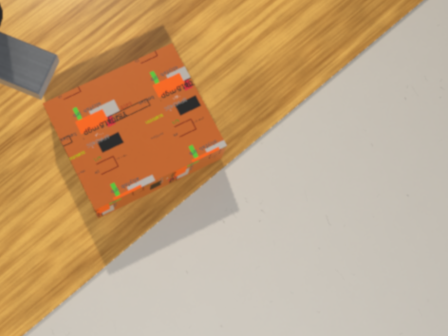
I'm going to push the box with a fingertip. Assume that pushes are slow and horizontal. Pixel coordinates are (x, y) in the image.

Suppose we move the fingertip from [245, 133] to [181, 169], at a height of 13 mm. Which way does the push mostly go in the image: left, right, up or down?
left

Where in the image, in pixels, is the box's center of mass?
[134, 131]

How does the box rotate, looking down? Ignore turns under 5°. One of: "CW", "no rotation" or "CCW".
CW
